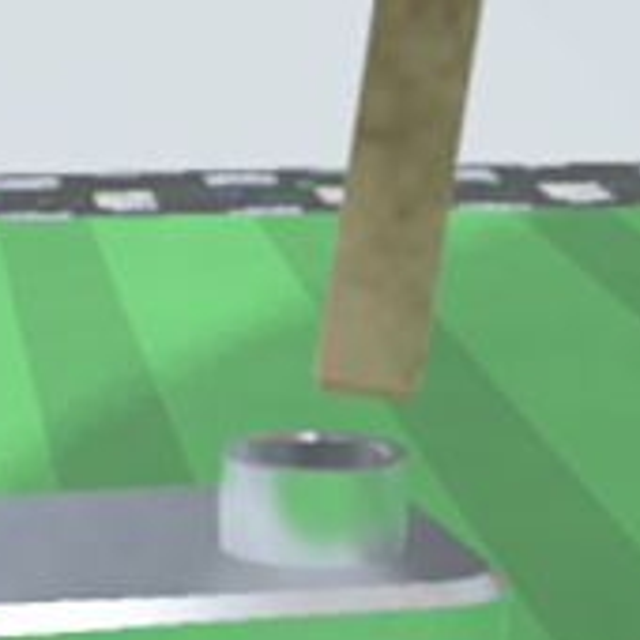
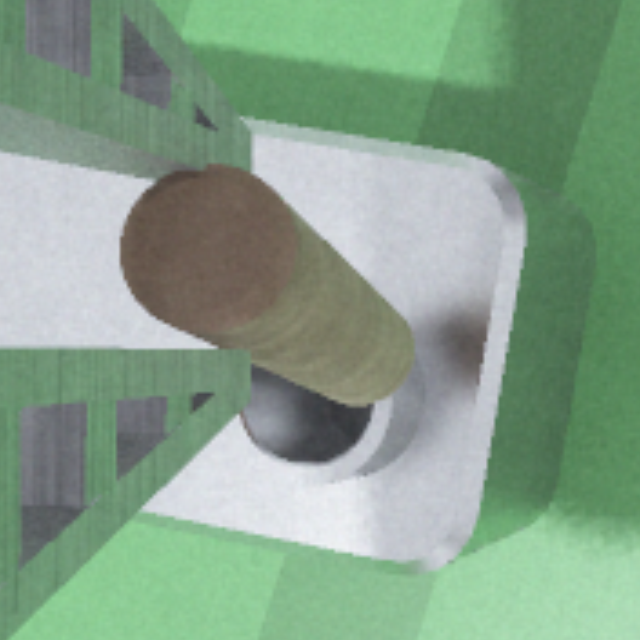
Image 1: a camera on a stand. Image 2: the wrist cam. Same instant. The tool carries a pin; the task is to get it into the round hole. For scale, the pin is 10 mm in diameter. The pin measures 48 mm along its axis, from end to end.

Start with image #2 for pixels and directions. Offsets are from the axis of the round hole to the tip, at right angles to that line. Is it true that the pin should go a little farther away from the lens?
Yes
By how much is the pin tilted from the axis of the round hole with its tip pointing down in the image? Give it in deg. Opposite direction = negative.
7
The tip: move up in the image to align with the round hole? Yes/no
No
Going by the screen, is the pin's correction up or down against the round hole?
The correction is down on the screen.
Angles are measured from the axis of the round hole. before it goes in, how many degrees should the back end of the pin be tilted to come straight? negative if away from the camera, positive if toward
-12°
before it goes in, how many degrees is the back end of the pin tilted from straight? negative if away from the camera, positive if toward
+12°
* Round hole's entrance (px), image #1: (315, 451)
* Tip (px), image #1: (364, 397)
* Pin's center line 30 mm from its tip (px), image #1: (417, 69)
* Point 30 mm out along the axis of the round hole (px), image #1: (326, 119)
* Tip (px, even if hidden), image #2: (361, 352)
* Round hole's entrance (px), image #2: (305, 396)
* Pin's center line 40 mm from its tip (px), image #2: (241, 270)
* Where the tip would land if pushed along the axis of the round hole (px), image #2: (376, 352)
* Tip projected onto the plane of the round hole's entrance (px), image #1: (363, 435)
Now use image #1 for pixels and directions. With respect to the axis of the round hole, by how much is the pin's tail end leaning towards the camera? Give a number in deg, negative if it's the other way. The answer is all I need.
-12
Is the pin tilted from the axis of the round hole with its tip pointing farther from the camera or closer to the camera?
Closer
